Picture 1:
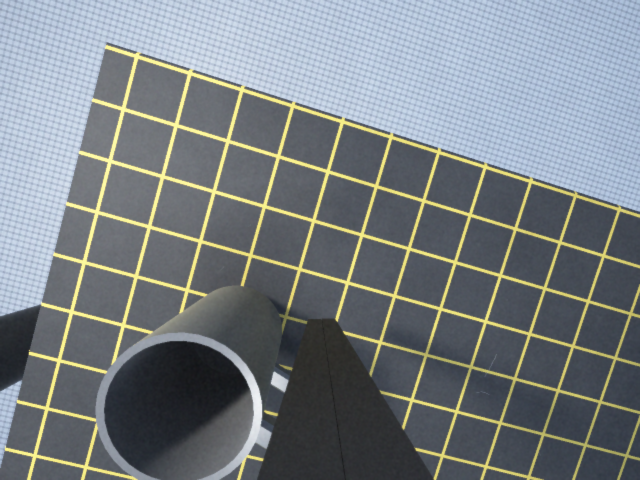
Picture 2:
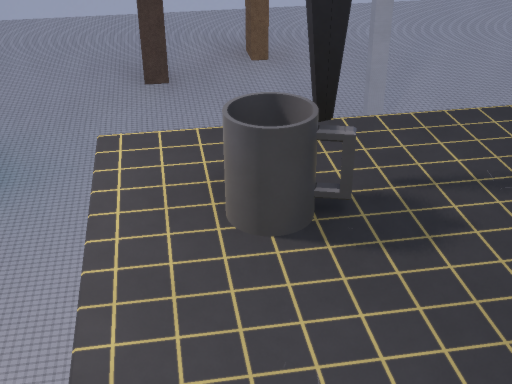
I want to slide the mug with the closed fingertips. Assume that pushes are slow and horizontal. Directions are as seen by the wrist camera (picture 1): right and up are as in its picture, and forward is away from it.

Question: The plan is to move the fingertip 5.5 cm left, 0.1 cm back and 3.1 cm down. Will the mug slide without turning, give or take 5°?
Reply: Yes

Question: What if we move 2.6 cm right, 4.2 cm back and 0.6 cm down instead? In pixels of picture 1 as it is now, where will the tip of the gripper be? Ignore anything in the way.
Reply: (390, 372)

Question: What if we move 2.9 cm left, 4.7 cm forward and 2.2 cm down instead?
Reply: (280, 332)

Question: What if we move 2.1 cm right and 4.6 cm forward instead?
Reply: (350, 303)

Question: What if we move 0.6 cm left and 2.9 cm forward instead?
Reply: (311, 309)
